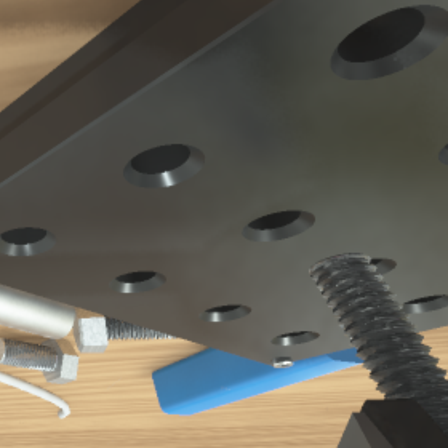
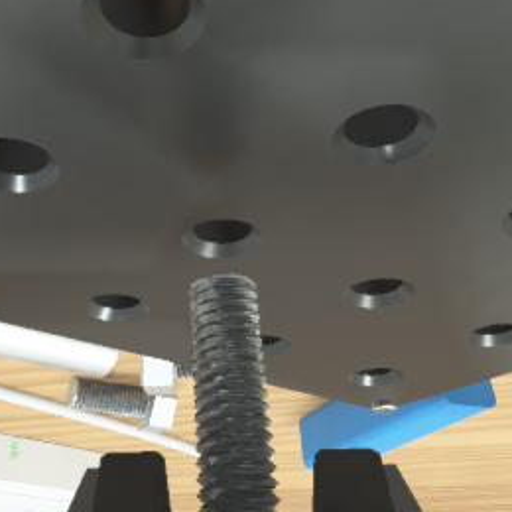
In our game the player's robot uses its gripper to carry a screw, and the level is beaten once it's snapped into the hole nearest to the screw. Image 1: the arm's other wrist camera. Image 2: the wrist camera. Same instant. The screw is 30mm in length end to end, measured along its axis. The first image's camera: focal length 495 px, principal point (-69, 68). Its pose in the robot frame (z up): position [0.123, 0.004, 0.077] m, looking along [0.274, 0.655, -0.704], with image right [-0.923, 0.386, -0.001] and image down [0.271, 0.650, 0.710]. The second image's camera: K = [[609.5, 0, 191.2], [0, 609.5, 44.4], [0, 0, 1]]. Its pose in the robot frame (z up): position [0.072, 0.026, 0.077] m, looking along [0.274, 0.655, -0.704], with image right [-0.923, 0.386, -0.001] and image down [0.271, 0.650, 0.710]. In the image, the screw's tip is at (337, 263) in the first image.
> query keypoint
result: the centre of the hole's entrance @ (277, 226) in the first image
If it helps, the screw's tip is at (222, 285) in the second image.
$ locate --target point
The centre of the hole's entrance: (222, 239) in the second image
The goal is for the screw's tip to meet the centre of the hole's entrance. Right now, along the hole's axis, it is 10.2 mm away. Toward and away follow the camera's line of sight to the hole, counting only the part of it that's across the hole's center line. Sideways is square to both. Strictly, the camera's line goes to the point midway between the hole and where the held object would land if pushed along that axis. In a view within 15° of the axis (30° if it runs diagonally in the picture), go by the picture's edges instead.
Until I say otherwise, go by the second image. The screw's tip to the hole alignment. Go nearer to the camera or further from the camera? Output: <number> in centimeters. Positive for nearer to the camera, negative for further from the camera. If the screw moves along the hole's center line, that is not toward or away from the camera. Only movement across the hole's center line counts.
-0.88
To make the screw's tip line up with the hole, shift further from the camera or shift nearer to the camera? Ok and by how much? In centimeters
further, 0.88 cm
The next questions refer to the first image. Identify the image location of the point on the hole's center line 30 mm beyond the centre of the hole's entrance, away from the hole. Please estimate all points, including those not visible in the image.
(392, 443)
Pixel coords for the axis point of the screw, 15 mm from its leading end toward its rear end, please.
(412, 383)
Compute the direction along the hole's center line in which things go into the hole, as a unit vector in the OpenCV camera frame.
[0.00, -0.71, 0.70]
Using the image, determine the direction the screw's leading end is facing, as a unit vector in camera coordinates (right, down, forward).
[-0.04, -0.71, 0.71]
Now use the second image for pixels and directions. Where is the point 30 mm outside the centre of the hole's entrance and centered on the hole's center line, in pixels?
(232, 506)
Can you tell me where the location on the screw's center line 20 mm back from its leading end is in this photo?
(238, 494)
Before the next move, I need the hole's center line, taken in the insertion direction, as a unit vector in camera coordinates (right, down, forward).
[0.00, -0.71, 0.70]
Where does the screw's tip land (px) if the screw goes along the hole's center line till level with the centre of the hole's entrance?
(219, 207)
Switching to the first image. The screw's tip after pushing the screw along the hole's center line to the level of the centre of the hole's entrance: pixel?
(300, 200)
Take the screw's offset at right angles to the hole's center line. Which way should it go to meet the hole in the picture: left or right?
Left
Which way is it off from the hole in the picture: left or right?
Right
